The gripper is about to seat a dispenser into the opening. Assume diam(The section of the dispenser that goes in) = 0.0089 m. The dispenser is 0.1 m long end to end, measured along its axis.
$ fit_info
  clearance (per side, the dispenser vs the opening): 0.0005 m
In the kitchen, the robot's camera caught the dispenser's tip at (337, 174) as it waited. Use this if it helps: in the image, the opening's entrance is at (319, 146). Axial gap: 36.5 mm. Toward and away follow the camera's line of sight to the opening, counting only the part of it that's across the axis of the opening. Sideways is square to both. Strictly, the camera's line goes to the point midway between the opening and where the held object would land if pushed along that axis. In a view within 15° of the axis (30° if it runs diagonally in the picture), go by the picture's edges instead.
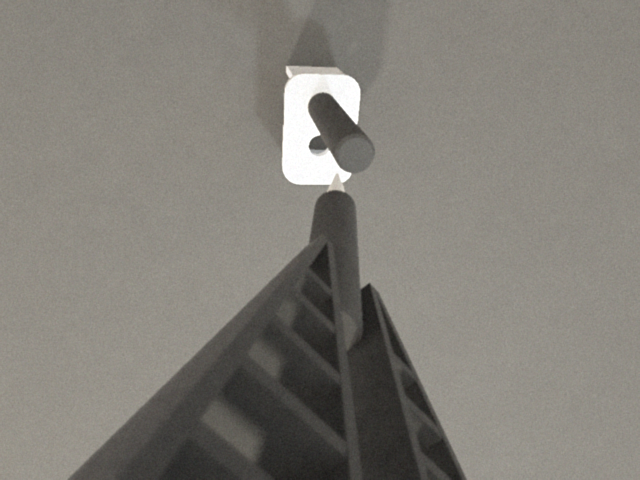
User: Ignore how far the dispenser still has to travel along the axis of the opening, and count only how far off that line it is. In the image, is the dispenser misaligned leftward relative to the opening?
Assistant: No

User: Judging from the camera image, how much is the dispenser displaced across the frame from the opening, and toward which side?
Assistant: 0.9 mm toward the right

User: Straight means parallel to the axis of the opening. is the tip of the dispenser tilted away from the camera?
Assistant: yes

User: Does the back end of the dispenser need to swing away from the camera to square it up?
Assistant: Yes
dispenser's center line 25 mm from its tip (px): (335, 197)
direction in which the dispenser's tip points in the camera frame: [0.06, -0.40, 0.91]
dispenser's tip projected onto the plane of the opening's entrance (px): (321, 145)
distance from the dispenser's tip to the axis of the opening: 0.9 mm
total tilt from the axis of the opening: 12 deg
